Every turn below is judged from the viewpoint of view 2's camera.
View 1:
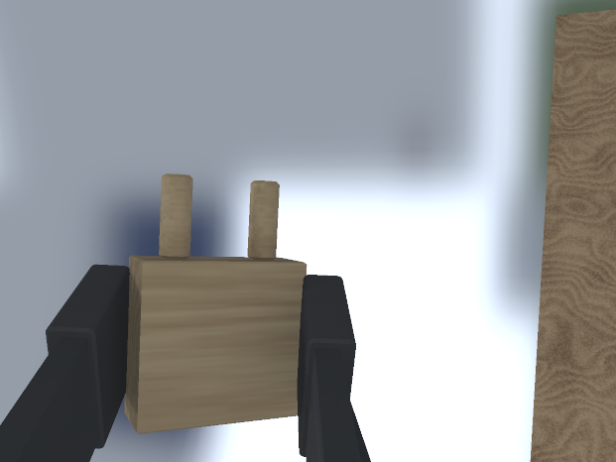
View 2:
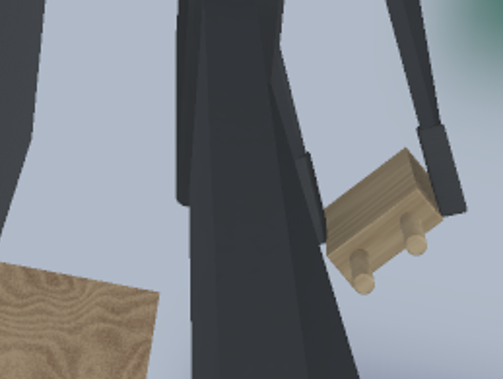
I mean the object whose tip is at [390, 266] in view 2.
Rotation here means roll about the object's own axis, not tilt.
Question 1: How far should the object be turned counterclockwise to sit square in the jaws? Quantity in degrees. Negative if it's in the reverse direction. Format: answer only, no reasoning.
-25
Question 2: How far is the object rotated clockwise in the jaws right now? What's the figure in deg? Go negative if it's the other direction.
-25
